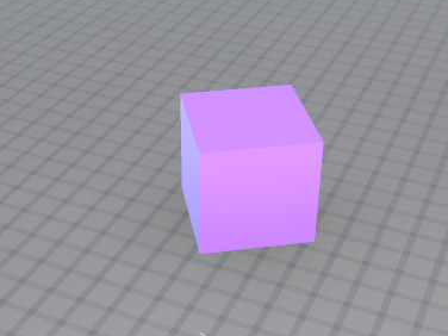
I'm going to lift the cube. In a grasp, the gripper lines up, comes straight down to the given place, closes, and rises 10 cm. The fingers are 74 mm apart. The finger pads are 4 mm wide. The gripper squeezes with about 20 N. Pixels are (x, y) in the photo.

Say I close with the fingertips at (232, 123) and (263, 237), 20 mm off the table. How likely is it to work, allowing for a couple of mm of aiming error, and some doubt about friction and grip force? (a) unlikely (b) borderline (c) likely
c
